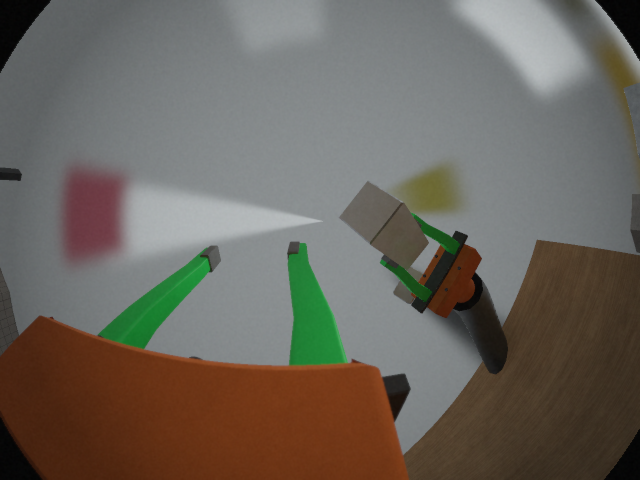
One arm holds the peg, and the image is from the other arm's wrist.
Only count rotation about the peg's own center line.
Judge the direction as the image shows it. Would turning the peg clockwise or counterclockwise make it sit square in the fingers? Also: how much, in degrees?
8.2° counterclockwise
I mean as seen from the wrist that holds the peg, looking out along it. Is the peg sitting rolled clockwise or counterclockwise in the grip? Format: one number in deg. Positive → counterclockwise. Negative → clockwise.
+8.2
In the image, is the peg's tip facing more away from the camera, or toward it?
Toward
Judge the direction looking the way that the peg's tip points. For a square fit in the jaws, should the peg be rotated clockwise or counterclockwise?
Clockwise
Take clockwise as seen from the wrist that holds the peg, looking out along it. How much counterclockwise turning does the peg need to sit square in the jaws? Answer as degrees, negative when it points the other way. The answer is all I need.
-8.2
